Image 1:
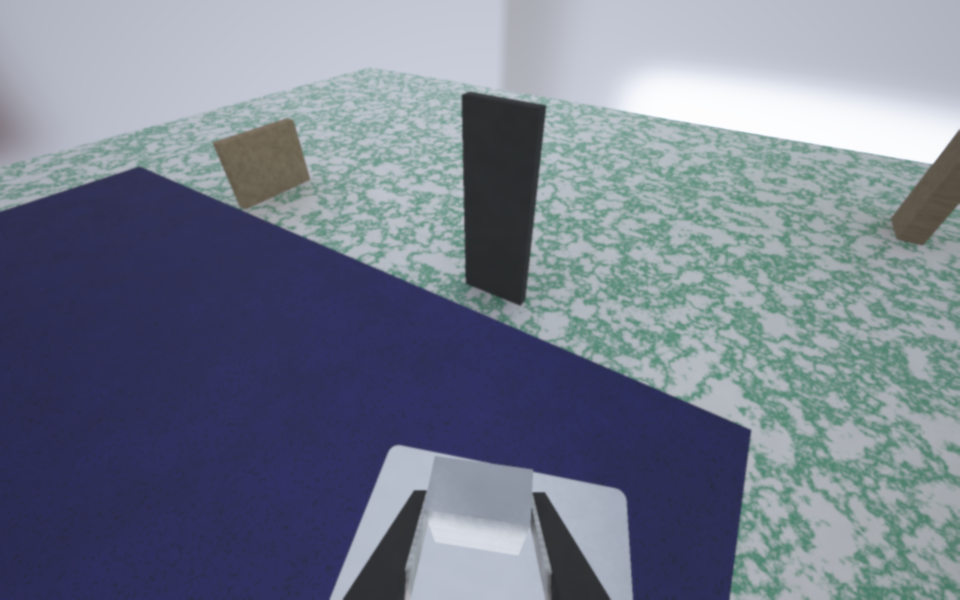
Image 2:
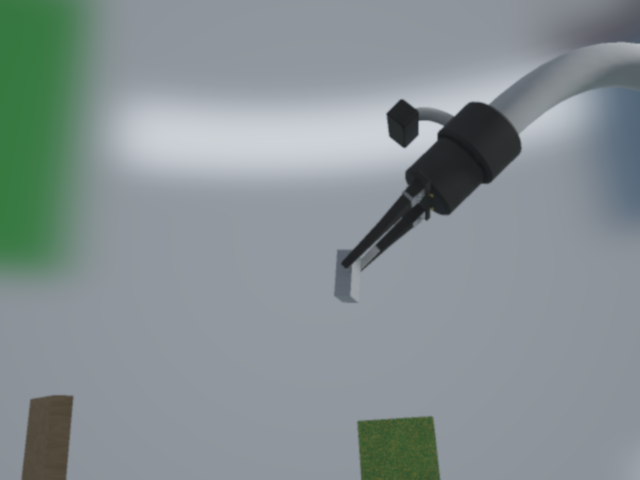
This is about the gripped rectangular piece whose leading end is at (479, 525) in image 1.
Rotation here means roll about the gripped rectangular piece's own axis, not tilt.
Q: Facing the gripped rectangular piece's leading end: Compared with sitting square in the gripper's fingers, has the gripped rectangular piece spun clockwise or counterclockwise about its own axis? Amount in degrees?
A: Counterclockwise, 7 deg
